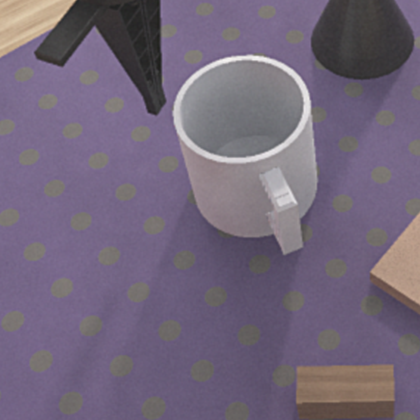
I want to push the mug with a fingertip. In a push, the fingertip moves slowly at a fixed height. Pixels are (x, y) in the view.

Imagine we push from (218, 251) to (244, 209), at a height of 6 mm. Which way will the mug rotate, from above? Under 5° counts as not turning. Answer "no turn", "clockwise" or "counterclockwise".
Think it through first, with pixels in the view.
In the view, it goes mostly up.
The center of mass is at (253, 160). Projected to the push's height, it's at (258, 185).
The push's line passes through the center of mass.
Pushing up, through the center of mass, slides it with almost no turn.
Answer: no turn
